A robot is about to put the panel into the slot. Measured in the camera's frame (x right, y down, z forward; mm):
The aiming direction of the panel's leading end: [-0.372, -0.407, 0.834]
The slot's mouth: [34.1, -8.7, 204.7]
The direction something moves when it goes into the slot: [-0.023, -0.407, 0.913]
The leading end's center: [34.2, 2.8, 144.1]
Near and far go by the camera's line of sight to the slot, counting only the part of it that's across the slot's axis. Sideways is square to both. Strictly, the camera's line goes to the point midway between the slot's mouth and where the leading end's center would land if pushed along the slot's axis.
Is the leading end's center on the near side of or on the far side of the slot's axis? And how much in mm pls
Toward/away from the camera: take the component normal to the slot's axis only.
near side, 13.1 mm

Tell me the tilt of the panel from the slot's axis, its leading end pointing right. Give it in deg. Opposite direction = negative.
-17

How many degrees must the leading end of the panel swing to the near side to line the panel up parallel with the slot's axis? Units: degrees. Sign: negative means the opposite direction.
-12
